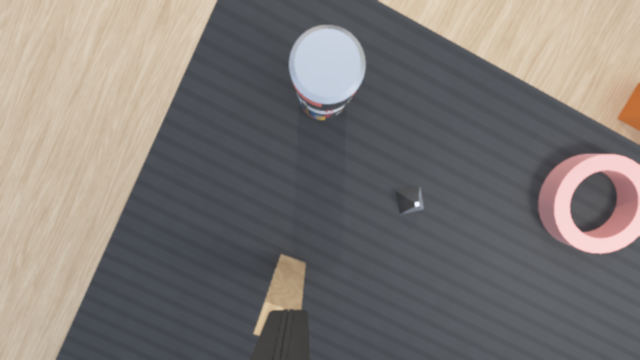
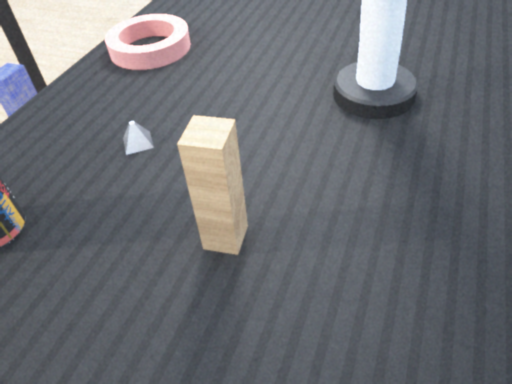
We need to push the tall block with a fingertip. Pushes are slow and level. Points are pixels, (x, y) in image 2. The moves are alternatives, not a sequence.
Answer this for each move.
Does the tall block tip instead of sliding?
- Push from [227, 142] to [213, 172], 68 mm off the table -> Yes.
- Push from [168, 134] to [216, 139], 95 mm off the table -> Yes.
